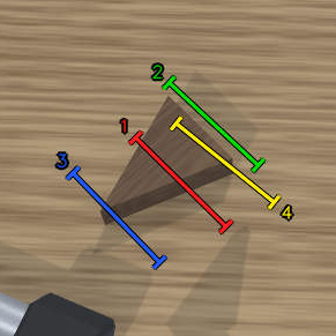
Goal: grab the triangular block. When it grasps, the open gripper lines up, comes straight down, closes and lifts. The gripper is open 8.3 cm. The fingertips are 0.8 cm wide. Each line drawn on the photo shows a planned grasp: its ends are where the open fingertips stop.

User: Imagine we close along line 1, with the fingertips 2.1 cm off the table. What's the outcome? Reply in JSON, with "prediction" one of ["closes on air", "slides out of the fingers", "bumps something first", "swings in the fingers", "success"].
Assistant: {"prediction": "success"}
